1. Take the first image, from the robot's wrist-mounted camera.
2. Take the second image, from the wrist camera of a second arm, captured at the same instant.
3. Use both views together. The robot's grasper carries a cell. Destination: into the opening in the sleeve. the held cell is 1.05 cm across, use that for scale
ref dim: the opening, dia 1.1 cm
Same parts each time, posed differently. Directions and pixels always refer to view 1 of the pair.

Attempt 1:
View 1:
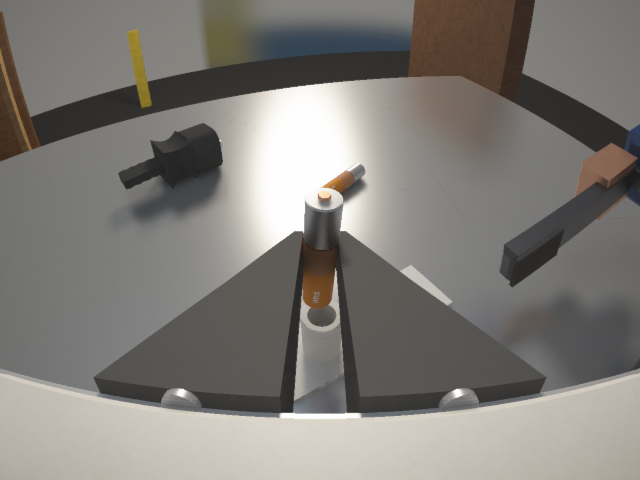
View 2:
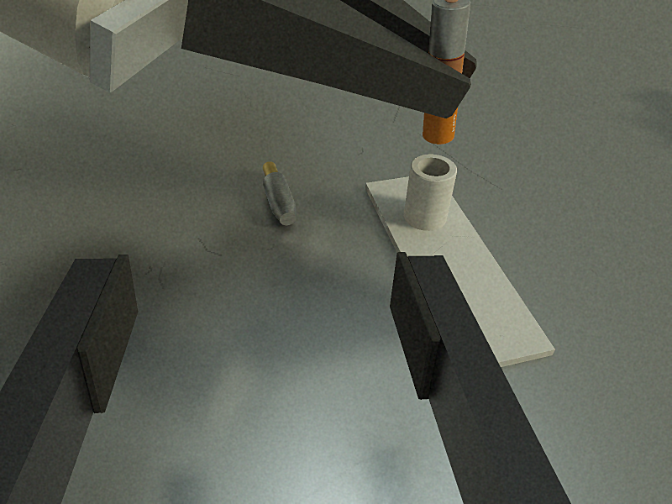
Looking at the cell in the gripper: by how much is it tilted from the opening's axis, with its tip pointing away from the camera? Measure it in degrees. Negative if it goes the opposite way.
4
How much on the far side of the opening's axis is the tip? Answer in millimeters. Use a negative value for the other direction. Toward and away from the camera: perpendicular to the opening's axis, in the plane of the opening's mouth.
-0.5
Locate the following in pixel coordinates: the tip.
(317, 297)
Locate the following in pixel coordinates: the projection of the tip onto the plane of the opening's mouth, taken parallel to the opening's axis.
(317, 315)

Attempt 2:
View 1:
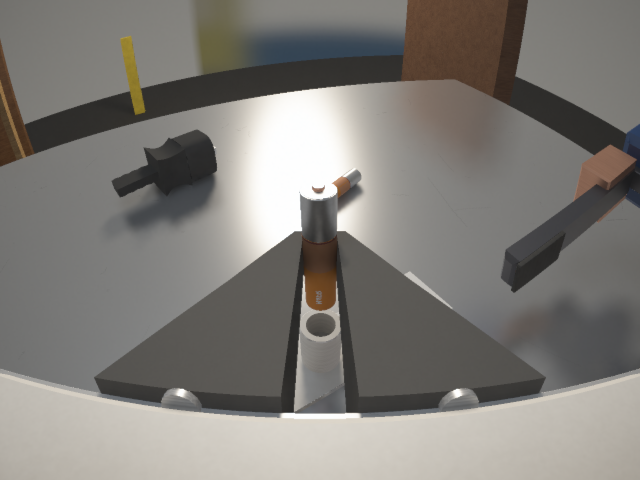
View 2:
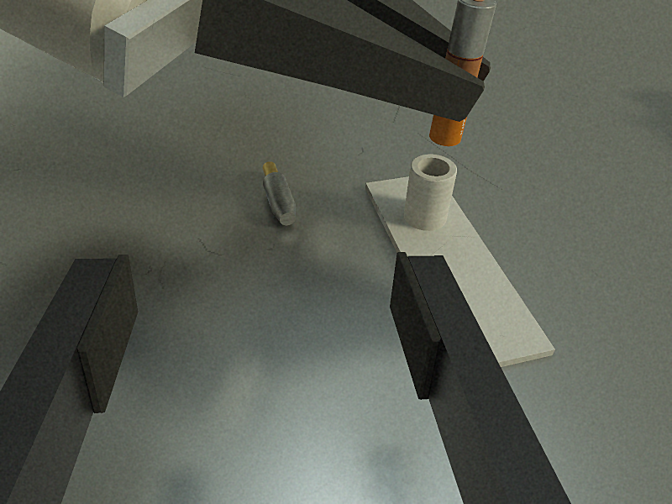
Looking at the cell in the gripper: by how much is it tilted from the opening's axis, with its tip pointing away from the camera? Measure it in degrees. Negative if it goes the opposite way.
-2
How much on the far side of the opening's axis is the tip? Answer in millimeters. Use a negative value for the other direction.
1.9
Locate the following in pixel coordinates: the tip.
(320, 300)
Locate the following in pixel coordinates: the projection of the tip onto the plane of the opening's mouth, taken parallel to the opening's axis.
(320, 320)
